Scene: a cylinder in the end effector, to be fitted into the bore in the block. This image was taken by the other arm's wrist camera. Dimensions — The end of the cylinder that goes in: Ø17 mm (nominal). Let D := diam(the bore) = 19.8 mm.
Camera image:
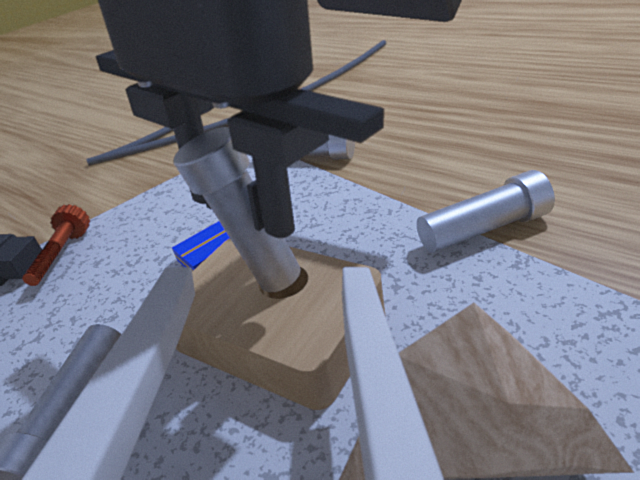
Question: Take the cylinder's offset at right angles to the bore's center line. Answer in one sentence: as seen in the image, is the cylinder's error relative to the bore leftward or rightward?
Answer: Its error is leftward.

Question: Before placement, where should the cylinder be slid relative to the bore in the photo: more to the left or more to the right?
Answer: It should be slid more to the right.

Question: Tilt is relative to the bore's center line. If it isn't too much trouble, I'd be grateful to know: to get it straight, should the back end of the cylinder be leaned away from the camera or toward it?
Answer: Toward

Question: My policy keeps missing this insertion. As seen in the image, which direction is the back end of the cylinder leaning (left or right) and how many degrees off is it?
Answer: Left, 12 degrees

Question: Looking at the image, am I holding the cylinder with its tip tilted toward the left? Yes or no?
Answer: No
